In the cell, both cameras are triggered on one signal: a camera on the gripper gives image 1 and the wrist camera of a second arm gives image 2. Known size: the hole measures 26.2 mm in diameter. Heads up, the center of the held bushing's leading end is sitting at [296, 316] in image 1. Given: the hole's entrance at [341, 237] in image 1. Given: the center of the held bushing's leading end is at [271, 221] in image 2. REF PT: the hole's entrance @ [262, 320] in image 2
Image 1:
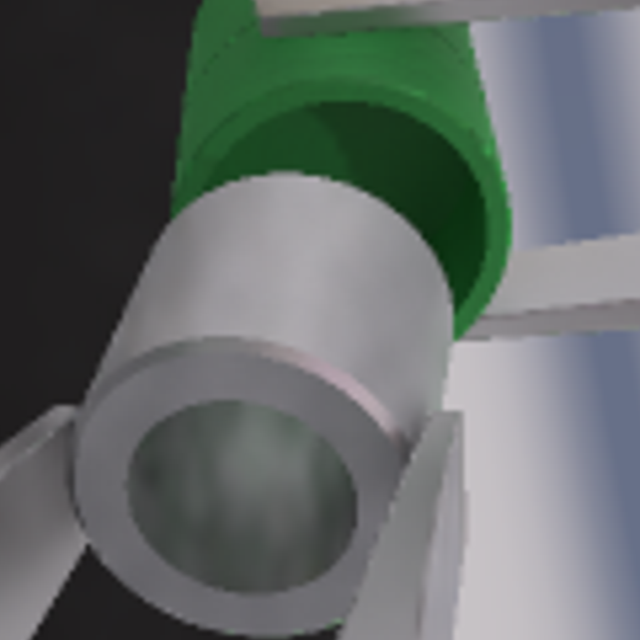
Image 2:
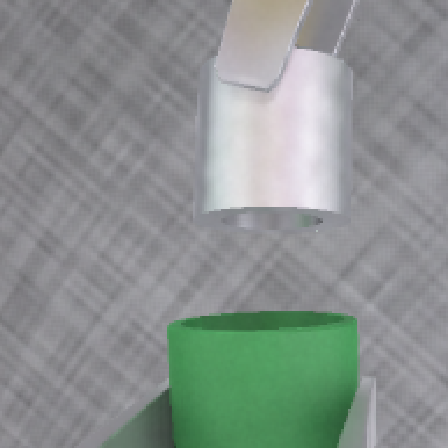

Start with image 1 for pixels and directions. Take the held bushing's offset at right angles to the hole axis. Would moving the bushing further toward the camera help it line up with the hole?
No
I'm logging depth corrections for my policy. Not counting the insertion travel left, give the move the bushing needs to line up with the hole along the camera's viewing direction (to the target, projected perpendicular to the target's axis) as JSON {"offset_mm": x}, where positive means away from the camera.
{"offset_mm": 1}
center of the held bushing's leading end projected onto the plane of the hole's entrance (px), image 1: [294, 230]
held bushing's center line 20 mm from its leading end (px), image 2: [274, 103]
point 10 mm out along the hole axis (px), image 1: [345, 290]
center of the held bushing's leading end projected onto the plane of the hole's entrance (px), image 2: [273, 317]
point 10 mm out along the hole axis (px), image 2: [261, 257]
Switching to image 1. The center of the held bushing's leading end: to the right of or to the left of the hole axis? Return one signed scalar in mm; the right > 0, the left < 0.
-4
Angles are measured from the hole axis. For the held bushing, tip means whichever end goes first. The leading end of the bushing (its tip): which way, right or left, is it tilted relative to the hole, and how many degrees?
Right, 9°
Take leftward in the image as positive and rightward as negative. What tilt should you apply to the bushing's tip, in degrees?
9°
